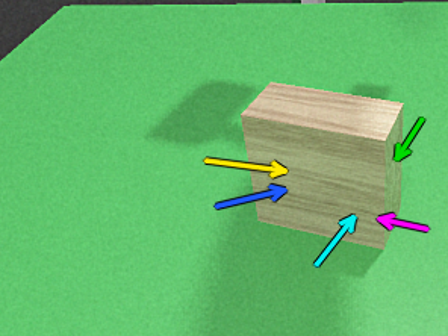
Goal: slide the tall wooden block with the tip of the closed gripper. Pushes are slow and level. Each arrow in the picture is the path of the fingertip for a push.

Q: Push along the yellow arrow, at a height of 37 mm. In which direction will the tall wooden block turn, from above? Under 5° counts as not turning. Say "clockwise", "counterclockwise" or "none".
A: counterclockwise
